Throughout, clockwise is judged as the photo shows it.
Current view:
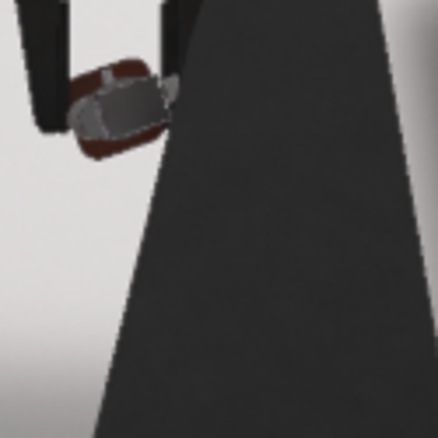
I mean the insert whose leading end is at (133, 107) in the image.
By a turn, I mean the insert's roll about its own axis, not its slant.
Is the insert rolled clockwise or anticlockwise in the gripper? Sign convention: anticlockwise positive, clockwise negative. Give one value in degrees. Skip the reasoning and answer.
+17
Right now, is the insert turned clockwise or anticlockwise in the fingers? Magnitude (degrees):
Anticlockwise, 17°
